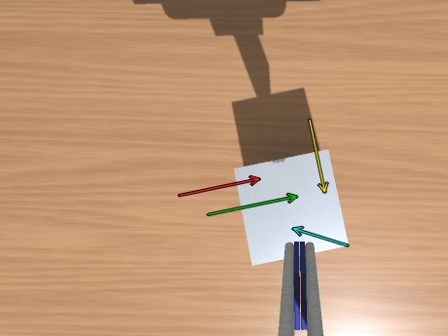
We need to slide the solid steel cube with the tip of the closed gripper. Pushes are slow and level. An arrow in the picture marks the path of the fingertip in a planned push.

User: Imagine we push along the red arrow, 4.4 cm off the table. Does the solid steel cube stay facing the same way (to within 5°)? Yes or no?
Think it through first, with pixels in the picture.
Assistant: The push goes from (179, 195) to (258, 179).
In the picture, it goes mostly right.
The center of mass is at (291, 200).
The push's line passes above the center of mass.
Pushing right, above the center of mass, turns it clockwise.
Answer: No
